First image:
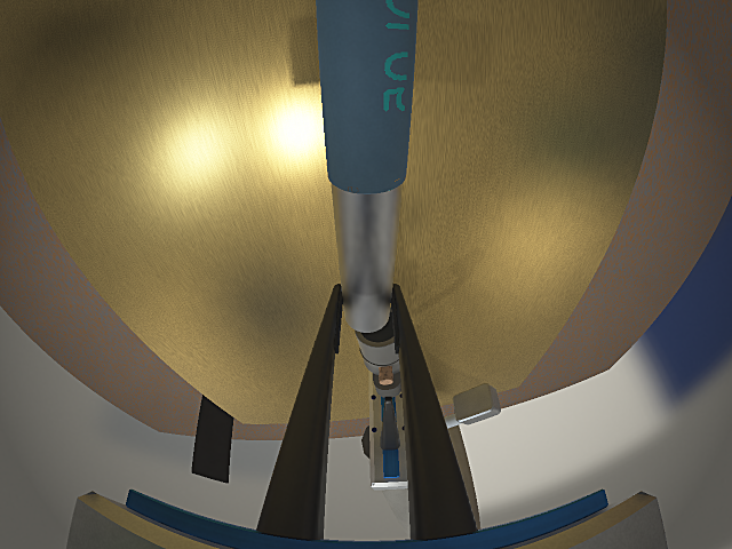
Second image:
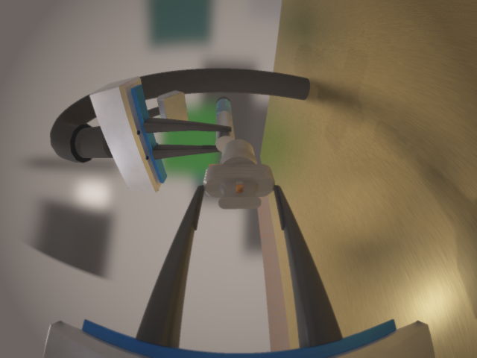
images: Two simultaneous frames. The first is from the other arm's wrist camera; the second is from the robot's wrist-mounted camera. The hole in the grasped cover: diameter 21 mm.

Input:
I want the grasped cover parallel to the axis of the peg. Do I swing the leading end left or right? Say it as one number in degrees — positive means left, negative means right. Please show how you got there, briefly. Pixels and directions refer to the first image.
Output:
Leading end at [379, 325]
50 mm back along its center line: [388, 367]
If it were straight, that would be at [376, 363]
The difference has a component of 11.6 px right
At about 1.49 px/mm, that's 11.6 / 1.49 = 7.8 mm
Its back end leans asin(7.8 / 50) = 9° that way, so its leading end points left
Final answer: -9

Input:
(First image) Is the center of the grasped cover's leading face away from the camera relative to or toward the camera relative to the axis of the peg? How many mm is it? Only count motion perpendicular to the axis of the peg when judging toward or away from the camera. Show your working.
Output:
The first image: leading end at [379, 325], peg at [366, 313]
The second image: leading end at [237, 153], peg at [225, 144]
Let g be the gap along the axis, d the offset away from the first image's camera, and s the offset to the right in the first image
s ≈ 6.1 mm
In the first image it looks 6.5 mm out along the axis: 0.55 g - 0.83 d + 0.04 s = 6.5
In the second image it looks 9.9 mm across the axis (right is positive): 1.0 d - 0.05 s = 9.9
Solving: g = 26.8 mm, d = 10.2 mm
Final answer: 10.2 mm away

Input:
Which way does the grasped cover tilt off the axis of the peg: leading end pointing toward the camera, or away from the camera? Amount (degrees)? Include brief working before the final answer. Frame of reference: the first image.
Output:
Leading end at [379, 325]
50 mm back along its center line: [388, 367]
If it were straight, that would be at [376, 363]
The difference has a component of 3.8 px toward the camera
At about 1.35 px/mm, that's 3.8 / 1.35 = 2.8 mm
Its back end leans asin(2.8 / 50) = 3° that way, so its leading end points away from the camera
Final answer: 3° away

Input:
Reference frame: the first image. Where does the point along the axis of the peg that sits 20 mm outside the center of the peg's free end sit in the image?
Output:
[366, 335]

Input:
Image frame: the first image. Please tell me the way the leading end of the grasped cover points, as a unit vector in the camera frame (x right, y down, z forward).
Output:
[-0.15, -0.69, -0.71]

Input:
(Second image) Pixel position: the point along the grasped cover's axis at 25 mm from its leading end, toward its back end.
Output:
[238, 168]

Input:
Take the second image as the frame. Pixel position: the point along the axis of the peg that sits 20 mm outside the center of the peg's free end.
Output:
[226, 156]

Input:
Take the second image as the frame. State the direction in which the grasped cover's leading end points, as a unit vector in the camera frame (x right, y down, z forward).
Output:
[-0.02, -0.57, 0.82]

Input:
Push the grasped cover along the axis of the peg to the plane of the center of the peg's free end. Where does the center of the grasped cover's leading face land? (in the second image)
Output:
[235, 138]

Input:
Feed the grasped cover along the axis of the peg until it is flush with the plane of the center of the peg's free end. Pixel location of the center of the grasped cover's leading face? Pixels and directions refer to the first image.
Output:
[381, 294]

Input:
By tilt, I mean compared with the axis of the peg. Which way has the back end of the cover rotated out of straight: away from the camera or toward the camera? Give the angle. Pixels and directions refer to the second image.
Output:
Toward the camera, 9°
